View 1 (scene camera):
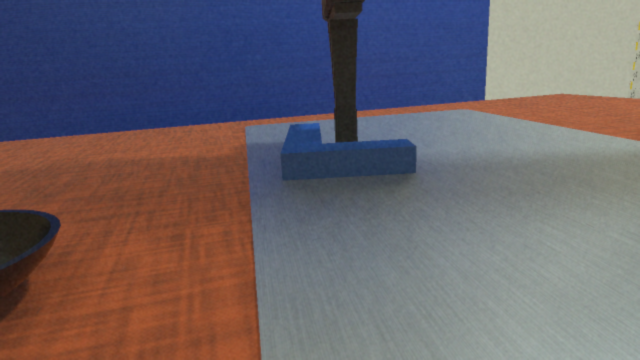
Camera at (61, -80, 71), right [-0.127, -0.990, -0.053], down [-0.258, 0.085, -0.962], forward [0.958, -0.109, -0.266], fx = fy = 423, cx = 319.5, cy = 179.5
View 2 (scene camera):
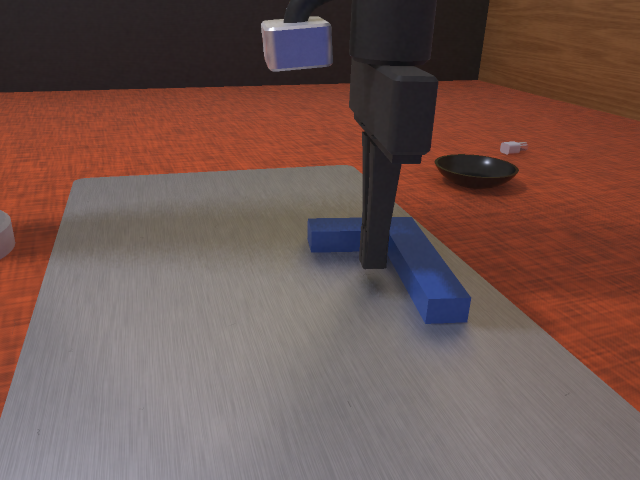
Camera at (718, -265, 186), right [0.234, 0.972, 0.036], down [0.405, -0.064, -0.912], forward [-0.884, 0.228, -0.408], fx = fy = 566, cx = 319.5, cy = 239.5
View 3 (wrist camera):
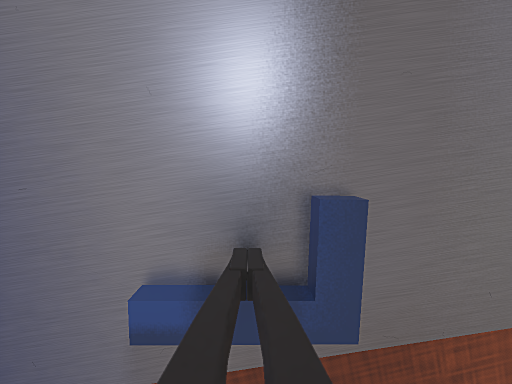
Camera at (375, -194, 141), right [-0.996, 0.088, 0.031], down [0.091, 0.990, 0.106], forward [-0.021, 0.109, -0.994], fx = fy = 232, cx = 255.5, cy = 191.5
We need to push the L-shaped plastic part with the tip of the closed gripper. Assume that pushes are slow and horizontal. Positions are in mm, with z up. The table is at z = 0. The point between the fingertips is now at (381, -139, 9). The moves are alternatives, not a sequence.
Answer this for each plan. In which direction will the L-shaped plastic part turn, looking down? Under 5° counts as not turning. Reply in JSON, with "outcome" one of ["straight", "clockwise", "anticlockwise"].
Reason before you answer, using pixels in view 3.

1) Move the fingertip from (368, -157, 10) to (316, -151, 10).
Center of mass: (273, 293)
Path: (268, 230) to (356, 231)
Looking along the push, its line passes 39 mm left of the center of mass.
Pushing on the left turns it clockwise.
Answer: {"outcome": "clockwise"}

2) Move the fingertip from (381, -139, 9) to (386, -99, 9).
Center of mass: (273, 293)
Path: (247, 261) to (246, 324)
Looking along the push, its line passes 16 mm right of the center of mass.
Pushing on the right turns it counterclockwise.
Answer: {"outcome": "anticlockwise"}

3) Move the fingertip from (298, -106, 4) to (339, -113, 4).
Center of mass: (273, 293)
Path: (383, 295) to (317, 290)
Looking along the push, its line passes 1 mm right of the center of mass.
That leaves almost no lever to turn it.
Answer: {"outcome": "straight"}

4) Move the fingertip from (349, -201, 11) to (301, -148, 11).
Center of mass: (273, 293)
Path: (295, 149) to (382, 234)
Looking along the push, its line passes 70 mm left of the center of mass.
Pushing on the left turns it clockwise.
Answer: {"outcome": "clockwise"}

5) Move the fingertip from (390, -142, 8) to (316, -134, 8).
Center of mass: (273, 293)
Path: (232, 256) to (355, 257)
Looking along the push, its line passes 22 mm left of the center of mass.
Pushing on the left turns it clockwise.
Answer: {"outcome": "clockwise"}

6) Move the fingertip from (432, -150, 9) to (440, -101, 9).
Center of mass: (273, 293)
Path: (158, 252) to (154, 332)
Looking along the push, its line passes 69 mm right of the center of mass.
Pushing on the right turns it counterclockwise.
Answer: {"outcome": "anticlockwise"}

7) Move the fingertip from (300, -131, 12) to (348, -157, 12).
Center of mass: (273, 293)
Path: (386, 262) to (302, 228)
Looking along the push, its line passes 44 mm right of the center of mass.
Pushing on the right turns it counterclockwise.
Answer: {"outcome": "anticlockwise"}

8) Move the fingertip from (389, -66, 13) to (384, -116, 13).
Center of mass: (273, 293)
Path: (245, 381) to (246, 301)
Looking along the push, its line passes 16 mm left of the center of mass.
Pushing on the left turns it clockwise.
Answer: {"outcome": "clockwise"}
